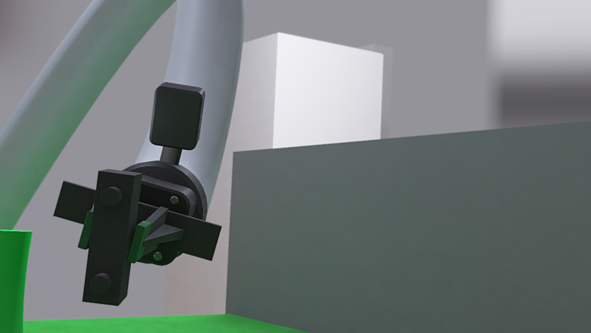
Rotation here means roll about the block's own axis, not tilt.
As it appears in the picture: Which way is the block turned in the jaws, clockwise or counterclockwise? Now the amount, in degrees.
8.9° counterclockwise

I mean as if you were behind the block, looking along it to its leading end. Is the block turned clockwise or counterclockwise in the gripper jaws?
clockwise

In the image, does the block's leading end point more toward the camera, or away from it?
toward

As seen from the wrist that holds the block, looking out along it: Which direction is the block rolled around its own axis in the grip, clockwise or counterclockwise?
clockwise

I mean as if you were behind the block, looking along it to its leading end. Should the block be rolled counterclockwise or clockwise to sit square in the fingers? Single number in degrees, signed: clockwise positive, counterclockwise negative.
-8.9
